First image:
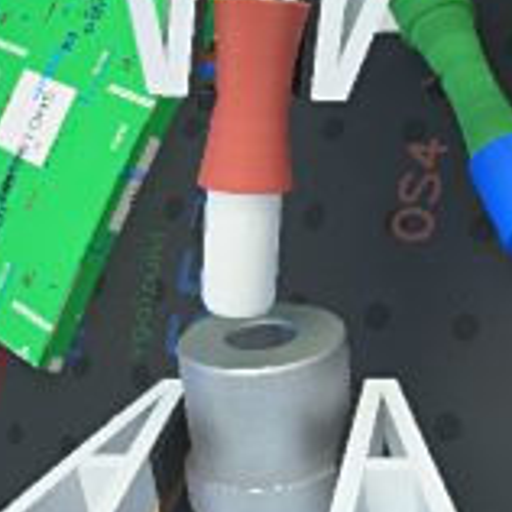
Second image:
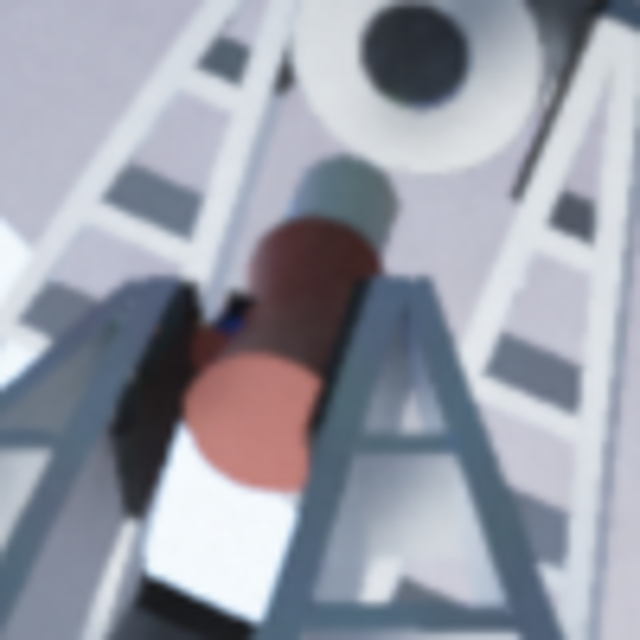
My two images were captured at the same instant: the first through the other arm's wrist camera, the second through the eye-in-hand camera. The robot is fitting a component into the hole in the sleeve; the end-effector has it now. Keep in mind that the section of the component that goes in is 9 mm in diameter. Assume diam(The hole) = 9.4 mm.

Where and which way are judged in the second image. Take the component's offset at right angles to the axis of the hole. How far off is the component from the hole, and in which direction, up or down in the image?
9.6 mm down

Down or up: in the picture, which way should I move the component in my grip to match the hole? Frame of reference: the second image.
up

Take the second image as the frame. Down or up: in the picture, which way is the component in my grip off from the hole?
down

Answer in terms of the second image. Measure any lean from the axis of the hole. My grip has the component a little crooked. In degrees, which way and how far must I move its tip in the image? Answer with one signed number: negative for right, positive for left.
-9°

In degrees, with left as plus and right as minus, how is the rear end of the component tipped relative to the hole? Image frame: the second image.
-9°

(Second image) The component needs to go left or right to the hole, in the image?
Right
